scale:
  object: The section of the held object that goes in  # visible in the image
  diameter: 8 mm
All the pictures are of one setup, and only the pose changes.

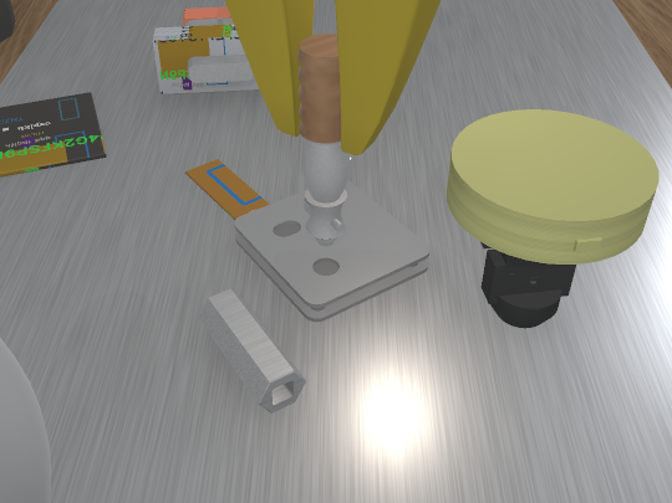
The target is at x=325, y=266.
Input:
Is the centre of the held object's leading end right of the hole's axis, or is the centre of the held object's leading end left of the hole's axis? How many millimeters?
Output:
0.0 mm

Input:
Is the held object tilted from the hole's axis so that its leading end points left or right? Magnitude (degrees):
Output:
0°

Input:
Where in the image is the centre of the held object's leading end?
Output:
x=326, y=241

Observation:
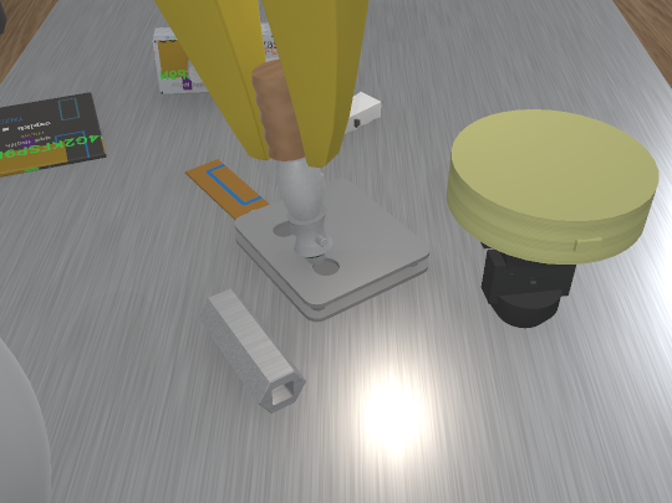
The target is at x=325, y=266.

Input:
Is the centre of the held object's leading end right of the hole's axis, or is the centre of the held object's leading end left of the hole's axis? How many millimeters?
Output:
Left, 3.1 mm

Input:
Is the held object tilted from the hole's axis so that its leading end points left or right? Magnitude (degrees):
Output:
Right, 9°

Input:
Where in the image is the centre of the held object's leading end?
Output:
x=316, y=260

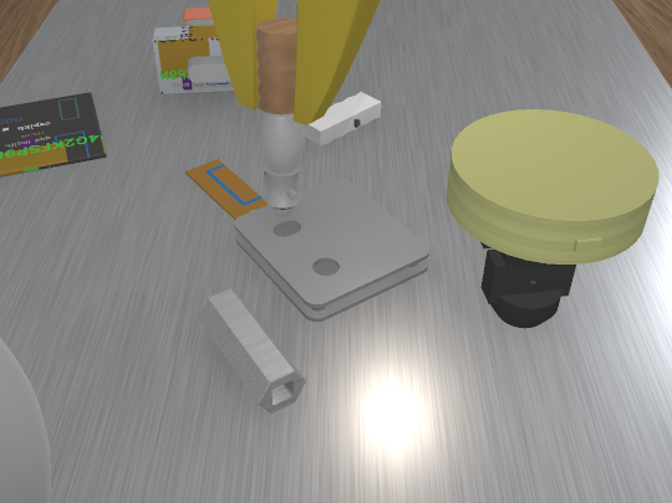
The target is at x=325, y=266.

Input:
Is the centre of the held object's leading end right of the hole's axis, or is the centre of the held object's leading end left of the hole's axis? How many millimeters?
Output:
Left, 13.9 mm

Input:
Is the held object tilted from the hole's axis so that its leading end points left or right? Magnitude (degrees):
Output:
Left, 1°

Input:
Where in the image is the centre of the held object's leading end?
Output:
x=283, y=212

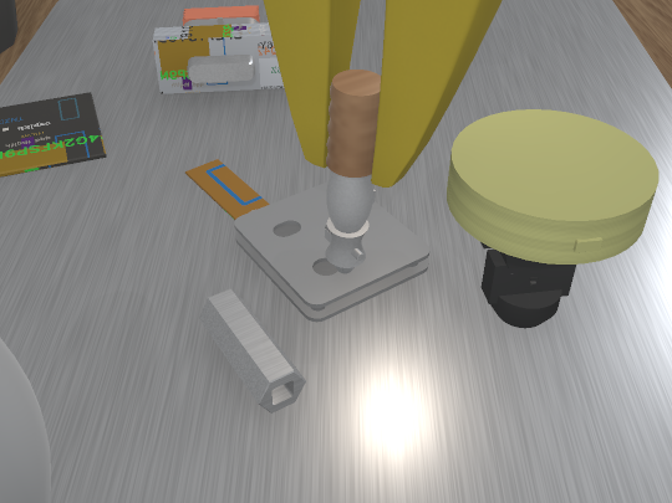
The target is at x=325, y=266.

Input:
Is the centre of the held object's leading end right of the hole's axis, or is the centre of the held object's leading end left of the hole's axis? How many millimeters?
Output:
Right, 5.9 mm

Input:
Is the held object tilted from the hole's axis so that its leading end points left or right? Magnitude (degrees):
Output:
Left, 2°

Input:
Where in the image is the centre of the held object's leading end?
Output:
x=344, y=268
